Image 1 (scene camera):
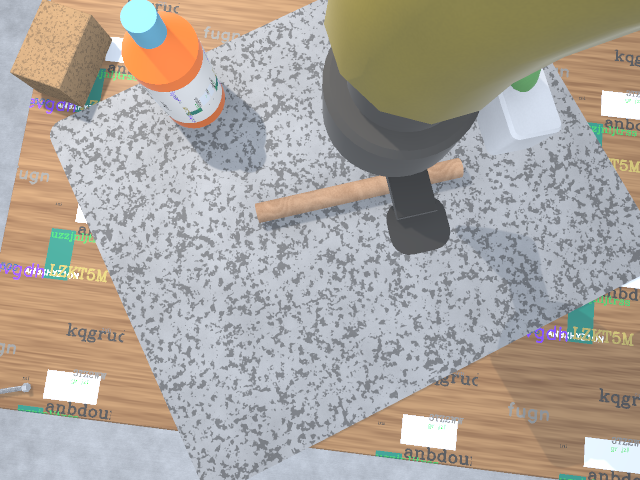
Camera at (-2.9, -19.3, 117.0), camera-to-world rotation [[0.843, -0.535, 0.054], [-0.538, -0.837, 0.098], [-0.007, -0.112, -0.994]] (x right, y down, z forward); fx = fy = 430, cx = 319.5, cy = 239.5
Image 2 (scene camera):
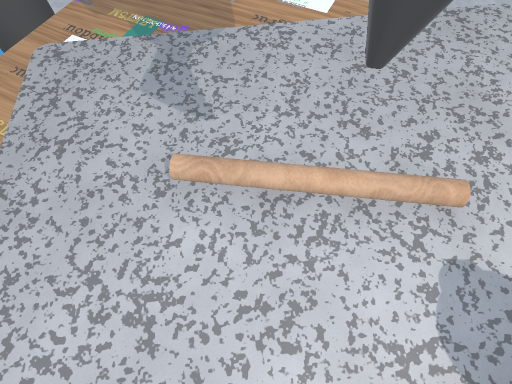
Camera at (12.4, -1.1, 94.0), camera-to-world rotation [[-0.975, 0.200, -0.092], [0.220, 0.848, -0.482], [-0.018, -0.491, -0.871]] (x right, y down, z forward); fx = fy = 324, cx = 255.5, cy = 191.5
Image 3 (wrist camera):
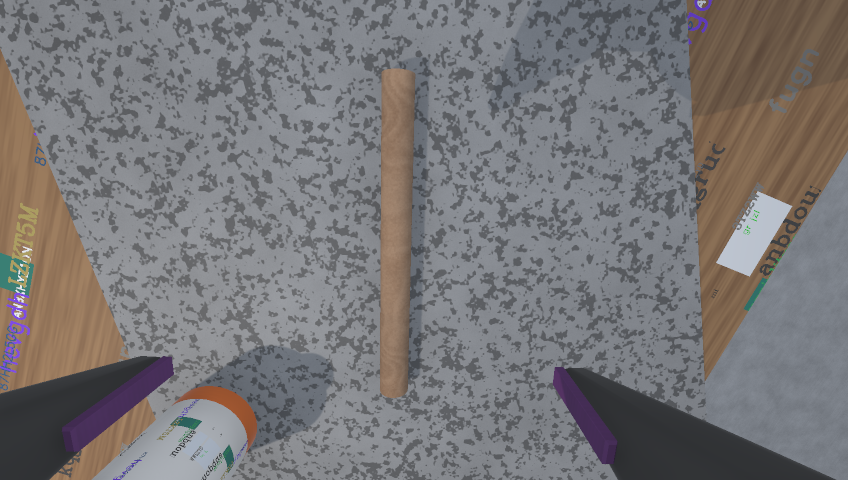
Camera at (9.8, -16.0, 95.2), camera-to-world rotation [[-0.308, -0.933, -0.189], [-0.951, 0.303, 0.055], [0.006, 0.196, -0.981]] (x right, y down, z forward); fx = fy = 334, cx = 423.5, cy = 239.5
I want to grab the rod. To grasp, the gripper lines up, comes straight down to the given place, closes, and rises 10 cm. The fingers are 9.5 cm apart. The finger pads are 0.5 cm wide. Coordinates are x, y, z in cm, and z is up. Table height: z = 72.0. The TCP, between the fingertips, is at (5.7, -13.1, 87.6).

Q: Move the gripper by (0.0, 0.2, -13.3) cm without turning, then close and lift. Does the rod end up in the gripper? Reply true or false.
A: false

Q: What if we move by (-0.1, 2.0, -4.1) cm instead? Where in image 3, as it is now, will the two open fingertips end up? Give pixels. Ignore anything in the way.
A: (207, 319) and (460, 326)

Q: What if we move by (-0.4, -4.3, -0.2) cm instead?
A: (341, 325) and (716, 336)

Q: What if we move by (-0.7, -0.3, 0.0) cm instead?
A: (197, 386) and (570, 396)

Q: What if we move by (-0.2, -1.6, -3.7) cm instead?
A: (293, 299) and (558, 307)

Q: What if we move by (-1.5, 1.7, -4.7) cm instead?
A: (238, 341) and (475, 348)

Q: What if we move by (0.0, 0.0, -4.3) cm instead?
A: (256, 300) and (509, 308)
